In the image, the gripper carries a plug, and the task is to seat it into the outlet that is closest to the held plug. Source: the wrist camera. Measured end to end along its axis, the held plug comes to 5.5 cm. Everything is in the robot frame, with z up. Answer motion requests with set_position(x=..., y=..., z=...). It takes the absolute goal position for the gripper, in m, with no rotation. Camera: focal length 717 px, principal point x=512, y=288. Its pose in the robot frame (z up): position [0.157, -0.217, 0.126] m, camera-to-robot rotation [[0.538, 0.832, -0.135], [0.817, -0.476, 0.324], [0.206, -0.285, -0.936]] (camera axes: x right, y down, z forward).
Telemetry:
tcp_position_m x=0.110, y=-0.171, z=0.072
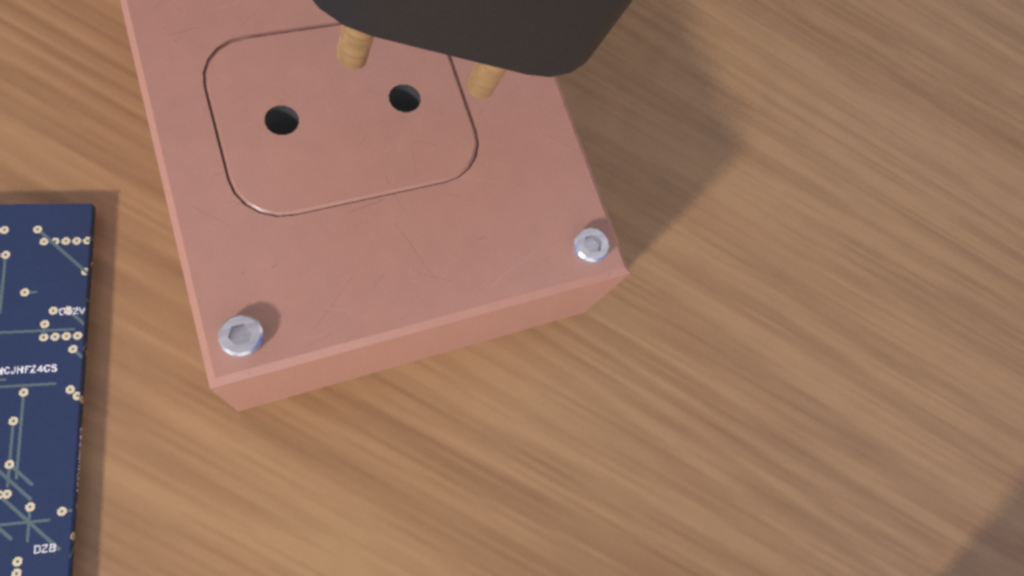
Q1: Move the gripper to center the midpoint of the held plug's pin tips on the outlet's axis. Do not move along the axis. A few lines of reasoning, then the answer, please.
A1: Now at x=0.110, y=-0.171, z=0.072
Move by x=-0.004, y=-0.010, z=0.000
x: 0.110 - 0.004 = 0.106
y: -0.171 - 0.010 = -0.181
z: 0.072 + 0.000 = 0.072
Final answer: set_position(x=0.106, y=-0.181, z=0.072)

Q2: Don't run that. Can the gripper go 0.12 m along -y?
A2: set_position(x=0.110, y=-0.291, z=0.072)
